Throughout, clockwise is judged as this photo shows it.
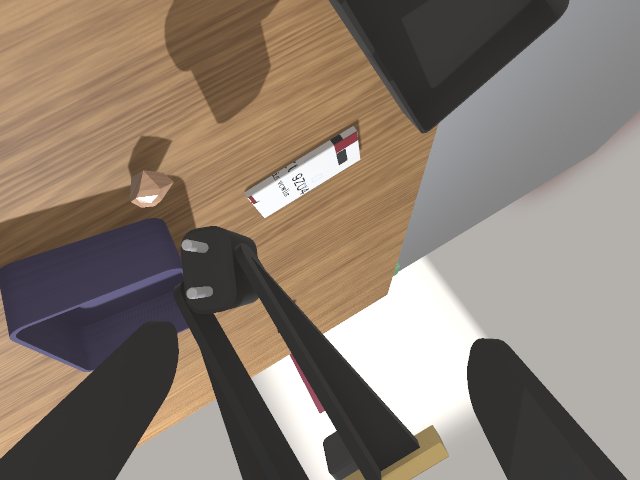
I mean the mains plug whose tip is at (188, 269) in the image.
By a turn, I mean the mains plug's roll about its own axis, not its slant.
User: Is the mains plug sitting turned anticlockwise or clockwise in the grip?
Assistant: clockwise
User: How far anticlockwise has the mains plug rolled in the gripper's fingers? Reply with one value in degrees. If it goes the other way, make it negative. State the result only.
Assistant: -24
